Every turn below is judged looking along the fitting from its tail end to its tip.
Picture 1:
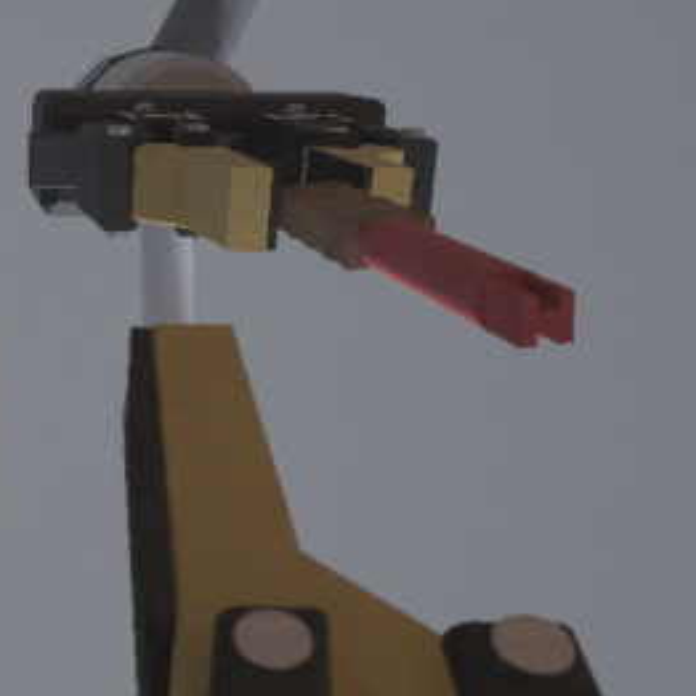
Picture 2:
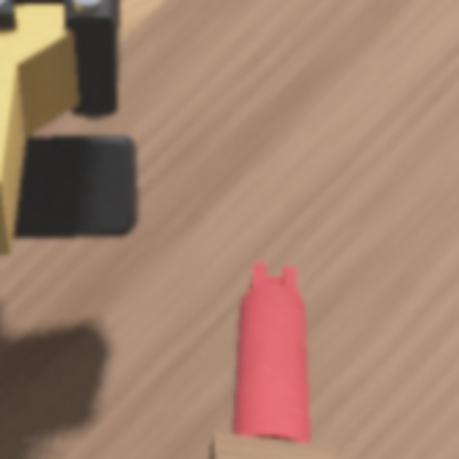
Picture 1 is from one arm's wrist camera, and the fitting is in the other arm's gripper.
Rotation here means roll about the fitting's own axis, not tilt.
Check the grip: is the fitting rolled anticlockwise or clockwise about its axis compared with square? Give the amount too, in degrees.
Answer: clockwise, 7°
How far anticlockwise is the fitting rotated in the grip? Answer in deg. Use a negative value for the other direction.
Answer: -7
